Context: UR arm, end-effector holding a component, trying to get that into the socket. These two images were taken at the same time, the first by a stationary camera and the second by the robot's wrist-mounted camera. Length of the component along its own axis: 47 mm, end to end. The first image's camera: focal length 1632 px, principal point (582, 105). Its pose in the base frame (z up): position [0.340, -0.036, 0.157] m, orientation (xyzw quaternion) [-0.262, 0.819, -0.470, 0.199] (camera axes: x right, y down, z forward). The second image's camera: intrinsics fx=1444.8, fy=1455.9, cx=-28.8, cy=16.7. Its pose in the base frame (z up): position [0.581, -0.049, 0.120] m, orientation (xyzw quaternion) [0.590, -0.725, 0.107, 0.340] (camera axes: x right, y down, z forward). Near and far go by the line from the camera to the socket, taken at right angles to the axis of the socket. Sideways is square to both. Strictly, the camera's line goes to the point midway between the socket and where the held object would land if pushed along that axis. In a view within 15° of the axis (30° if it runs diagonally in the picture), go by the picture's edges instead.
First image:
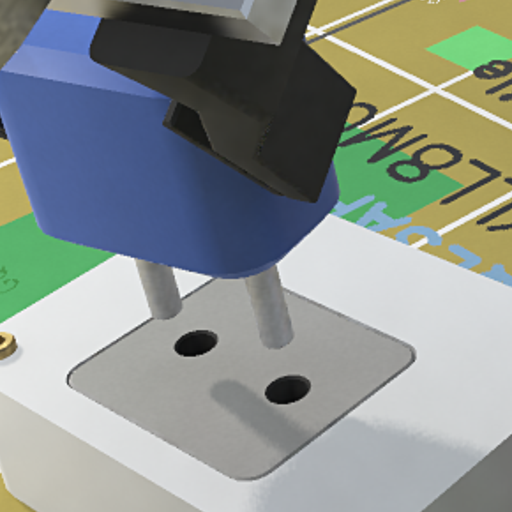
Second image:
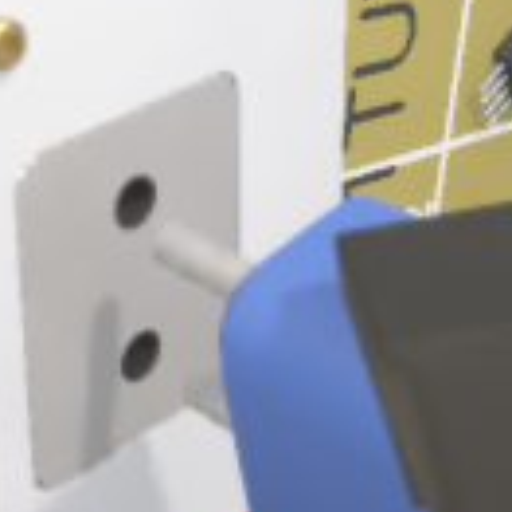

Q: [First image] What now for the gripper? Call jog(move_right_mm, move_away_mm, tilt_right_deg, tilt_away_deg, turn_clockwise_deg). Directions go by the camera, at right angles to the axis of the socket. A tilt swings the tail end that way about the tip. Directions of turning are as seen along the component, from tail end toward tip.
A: jog(1.3, 0.9, 2, 0, 11)

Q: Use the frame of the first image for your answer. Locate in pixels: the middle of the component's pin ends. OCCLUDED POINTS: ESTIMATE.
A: (222, 326)

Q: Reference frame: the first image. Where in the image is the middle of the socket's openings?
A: (240, 365)

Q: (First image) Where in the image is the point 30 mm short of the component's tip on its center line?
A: (168, 135)

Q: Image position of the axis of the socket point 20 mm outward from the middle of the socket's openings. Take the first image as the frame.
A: (213, 244)

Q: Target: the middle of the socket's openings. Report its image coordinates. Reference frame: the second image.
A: (138, 281)

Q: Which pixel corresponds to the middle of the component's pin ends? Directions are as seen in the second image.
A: (180, 315)

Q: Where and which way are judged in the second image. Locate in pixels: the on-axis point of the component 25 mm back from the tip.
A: (375, 427)

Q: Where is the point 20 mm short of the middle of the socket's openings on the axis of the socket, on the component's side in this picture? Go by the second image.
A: (283, 360)

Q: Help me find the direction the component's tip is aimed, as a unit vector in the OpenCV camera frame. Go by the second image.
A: [-0.59, -0.24, 0.77]

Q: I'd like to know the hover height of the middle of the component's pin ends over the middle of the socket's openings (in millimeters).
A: 8 mm

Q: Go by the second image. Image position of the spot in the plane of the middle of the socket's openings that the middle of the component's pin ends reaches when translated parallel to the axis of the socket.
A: (128, 287)

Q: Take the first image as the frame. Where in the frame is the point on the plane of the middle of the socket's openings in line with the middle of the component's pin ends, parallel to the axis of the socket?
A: (232, 371)
